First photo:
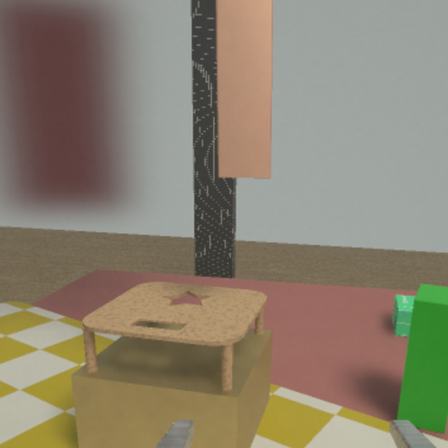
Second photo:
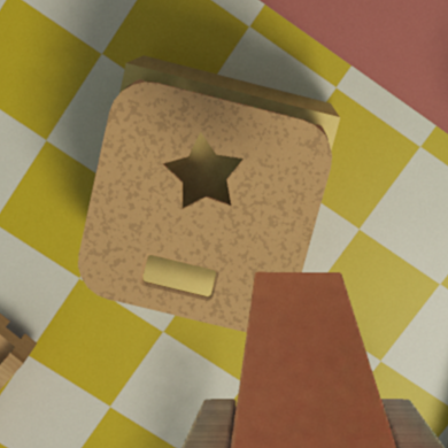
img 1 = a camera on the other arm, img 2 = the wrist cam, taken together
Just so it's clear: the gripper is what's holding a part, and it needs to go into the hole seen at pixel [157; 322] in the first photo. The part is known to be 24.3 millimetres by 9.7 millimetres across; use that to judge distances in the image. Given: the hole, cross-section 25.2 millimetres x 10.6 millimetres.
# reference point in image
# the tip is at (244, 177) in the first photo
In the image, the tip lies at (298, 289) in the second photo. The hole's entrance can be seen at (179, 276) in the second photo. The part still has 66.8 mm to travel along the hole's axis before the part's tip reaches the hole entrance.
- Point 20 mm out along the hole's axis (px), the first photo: (156, 282)
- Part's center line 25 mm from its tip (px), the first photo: (244, 121)
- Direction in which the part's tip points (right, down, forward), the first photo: [-0.01, 0.97, 0.24]
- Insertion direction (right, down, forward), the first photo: [-0.04, 0.94, 0.33]
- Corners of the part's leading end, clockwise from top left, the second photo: (254, 271), (342, 272), (341, 306), (254, 305)
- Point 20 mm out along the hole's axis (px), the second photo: (173, 295)
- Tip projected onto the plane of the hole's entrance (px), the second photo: (290, 227)
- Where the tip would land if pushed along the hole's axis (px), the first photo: (242, 311)
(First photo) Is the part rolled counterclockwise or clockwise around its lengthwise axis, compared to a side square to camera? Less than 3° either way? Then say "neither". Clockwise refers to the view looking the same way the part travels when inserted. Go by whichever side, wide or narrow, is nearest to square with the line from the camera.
neither
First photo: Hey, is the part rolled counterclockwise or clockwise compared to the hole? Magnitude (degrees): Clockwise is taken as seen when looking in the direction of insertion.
Counterclockwise, 14.3°
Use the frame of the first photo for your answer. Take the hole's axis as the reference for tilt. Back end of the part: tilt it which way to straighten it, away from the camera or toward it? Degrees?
Toward the camera, 5.2°
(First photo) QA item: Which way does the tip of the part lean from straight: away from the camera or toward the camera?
The tip leans 5.2° toward the camera.
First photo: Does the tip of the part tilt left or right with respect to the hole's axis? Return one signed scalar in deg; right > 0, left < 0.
0.7
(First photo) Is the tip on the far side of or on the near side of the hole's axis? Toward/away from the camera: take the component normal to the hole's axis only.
Far side
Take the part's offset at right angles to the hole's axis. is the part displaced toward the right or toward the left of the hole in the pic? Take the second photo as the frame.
toward the right
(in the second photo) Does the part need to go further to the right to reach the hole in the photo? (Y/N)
N
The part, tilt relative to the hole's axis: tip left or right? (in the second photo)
Right
